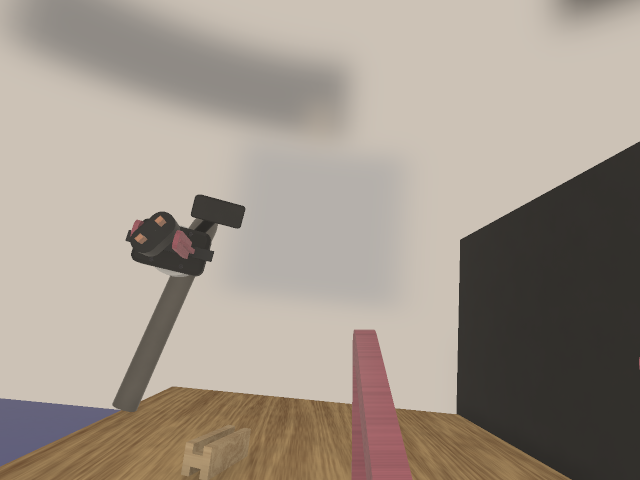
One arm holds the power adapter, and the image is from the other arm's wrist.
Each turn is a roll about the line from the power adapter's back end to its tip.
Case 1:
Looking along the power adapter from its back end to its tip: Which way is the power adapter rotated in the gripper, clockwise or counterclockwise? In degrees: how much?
counterclockwise, 30 degrees

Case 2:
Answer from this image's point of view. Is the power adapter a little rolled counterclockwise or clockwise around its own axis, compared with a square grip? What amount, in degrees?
clockwise, 30 degrees

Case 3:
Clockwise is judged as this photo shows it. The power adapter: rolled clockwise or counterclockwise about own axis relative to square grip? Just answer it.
clockwise
